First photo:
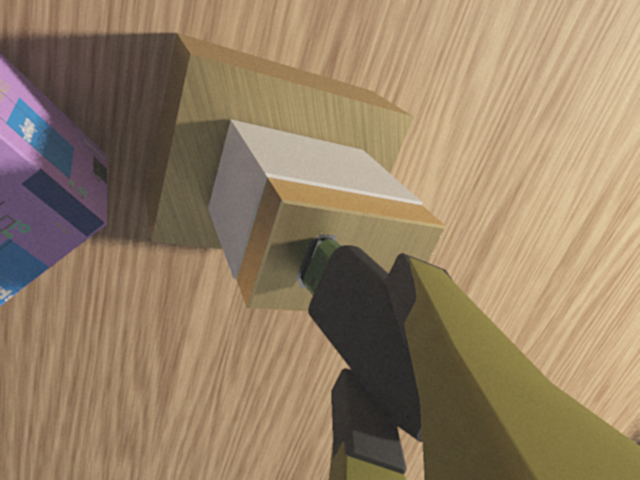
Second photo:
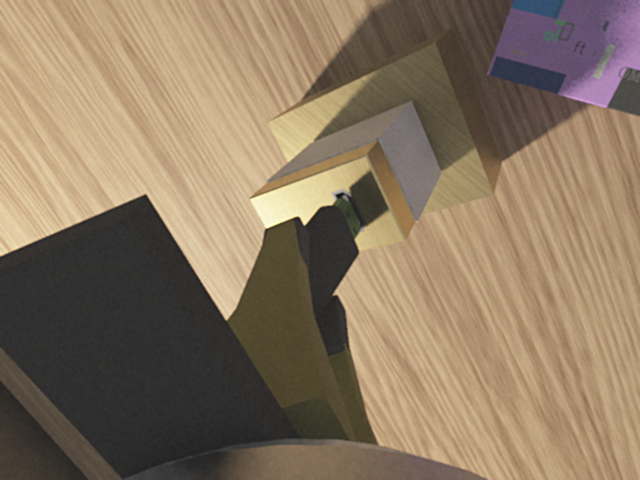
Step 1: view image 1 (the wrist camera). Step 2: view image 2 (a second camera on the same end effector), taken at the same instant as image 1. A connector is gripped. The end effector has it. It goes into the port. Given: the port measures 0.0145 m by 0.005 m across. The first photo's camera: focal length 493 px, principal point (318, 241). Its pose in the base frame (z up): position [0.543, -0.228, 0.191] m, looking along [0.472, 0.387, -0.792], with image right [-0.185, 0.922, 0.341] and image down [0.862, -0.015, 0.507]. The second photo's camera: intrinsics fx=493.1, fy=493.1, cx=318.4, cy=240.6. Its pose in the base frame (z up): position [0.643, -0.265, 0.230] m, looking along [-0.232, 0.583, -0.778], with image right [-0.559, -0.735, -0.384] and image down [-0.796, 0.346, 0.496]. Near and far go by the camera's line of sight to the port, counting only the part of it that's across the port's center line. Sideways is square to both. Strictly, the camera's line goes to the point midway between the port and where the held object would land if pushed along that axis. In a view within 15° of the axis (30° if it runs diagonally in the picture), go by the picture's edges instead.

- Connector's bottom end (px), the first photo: (317, 263)
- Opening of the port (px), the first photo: (314, 262)
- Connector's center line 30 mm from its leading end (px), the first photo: (384, 335)
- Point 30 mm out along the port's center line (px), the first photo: (363, 341)
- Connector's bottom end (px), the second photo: (350, 216)
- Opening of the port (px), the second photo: (350, 211)
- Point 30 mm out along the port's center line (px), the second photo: (314, 259)
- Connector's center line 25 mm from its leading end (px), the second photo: (316, 262)
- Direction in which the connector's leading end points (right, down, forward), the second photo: [0.44, -0.57, 0.69]
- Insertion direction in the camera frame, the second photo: [0.38, -0.50, 0.78]
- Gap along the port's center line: 2.0 mm
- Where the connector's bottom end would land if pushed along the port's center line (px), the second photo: (352, 213)
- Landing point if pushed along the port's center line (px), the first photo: (314, 258)
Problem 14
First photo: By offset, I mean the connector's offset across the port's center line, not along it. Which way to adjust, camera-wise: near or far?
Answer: Far.
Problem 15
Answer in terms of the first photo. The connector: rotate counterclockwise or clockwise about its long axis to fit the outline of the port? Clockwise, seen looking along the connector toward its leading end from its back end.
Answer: Counterclockwise
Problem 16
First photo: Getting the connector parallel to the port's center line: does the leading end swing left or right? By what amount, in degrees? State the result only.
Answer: Right, 7.2°
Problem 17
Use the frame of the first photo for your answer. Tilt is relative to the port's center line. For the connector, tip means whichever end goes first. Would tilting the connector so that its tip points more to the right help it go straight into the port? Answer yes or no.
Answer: yes
